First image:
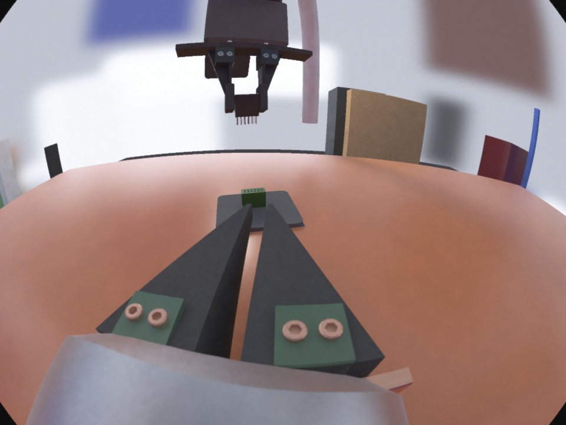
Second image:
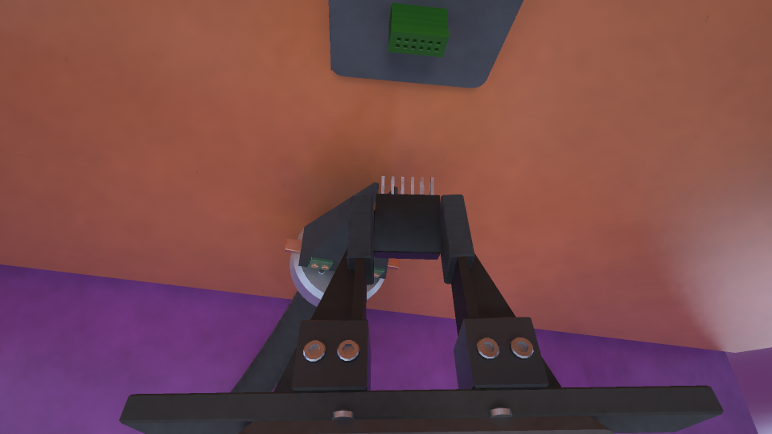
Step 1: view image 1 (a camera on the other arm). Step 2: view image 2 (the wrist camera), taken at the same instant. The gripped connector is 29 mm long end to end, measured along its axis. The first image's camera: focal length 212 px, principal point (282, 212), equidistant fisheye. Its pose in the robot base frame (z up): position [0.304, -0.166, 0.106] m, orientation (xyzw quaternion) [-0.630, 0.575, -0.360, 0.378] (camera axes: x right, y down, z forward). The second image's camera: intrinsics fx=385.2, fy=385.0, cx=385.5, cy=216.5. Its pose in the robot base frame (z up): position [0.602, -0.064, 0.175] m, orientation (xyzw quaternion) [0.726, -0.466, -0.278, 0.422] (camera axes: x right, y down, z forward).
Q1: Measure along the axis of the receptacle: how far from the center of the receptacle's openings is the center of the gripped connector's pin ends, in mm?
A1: 69.2 mm
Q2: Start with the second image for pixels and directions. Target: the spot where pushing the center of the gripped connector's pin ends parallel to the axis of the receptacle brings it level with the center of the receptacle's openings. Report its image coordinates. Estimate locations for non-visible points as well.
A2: (406, 42)
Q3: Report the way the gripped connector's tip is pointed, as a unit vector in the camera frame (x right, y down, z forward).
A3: [0.03, -0.93, 0.37]
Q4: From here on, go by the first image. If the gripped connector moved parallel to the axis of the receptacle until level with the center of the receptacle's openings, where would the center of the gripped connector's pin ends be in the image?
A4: (248, 190)
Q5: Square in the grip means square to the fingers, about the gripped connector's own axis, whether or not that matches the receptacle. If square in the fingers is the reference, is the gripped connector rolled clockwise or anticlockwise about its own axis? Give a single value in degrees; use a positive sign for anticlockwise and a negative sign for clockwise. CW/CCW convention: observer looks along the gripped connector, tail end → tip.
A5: 0.4
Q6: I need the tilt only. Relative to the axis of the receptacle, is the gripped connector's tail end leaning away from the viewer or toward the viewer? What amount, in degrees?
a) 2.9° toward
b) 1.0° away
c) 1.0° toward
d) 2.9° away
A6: a
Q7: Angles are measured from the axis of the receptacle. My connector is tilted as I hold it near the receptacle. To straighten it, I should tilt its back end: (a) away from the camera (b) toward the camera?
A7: a
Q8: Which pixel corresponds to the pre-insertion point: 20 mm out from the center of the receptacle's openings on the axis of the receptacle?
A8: (252, 172)
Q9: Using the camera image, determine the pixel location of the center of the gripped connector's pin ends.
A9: (246, 124)
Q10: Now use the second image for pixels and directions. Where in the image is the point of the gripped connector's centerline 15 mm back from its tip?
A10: (406, 218)
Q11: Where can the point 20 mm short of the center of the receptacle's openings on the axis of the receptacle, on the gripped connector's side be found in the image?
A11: (418, 79)
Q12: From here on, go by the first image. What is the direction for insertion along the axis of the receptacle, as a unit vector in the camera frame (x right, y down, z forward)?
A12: [-0.04, 0.85, 0.53]
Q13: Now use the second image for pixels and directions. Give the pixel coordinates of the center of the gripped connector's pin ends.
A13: (407, 179)
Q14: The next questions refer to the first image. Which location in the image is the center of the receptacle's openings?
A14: (253, 190)
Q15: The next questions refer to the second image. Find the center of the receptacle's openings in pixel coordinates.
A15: (417, 44)
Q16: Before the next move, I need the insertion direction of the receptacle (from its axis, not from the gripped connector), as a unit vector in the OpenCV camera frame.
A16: [0.02, -0.91, 0.42]
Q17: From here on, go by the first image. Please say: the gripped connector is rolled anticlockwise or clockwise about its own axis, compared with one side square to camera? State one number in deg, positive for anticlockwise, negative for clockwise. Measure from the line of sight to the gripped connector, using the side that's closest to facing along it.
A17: 10.6
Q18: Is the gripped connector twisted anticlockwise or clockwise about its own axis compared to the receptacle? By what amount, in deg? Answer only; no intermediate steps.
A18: 6.5° anticlockwise
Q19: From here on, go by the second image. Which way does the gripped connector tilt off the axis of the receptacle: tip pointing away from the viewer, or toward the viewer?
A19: Toward
